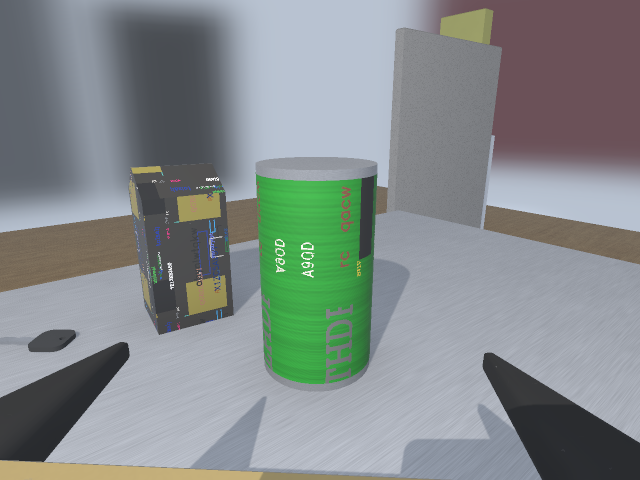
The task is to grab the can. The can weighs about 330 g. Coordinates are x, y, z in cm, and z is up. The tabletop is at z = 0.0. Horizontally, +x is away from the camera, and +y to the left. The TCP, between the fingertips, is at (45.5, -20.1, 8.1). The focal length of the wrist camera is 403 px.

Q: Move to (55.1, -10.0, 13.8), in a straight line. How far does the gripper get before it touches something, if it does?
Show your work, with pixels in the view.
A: Path of the gripper's tip: (302, 354) to (93, 134)
Height above the table: 8.1 cm to 13.8 cm
Nothing is in the way.
Answer: All the way

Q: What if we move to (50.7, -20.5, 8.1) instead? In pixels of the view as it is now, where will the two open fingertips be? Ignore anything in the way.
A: (195, 280) and (442, 285)

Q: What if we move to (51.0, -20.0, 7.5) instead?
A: (186, 289) and (426, 294)

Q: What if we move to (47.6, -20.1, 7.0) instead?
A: (160, 345) and (454, 353)

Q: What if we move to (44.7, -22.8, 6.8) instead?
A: (215, 406) and (588, 419)

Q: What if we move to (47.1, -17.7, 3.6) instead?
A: (99, 433) and (381, 444)

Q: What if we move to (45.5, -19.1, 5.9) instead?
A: (103, 411) and (438, 424)

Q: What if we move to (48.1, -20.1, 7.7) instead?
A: (163, 318) and (452, 326)
